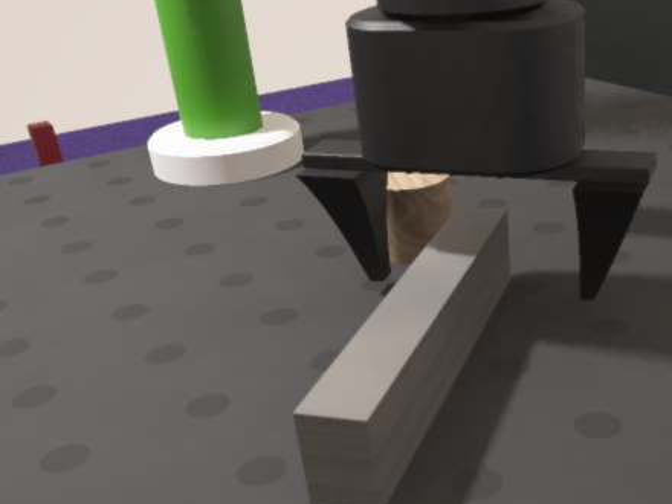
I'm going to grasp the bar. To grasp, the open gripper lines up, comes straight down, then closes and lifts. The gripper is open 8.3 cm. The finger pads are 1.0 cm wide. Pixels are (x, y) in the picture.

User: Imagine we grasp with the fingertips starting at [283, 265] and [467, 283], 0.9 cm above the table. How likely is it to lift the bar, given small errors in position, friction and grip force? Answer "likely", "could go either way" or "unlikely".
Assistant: unlikely
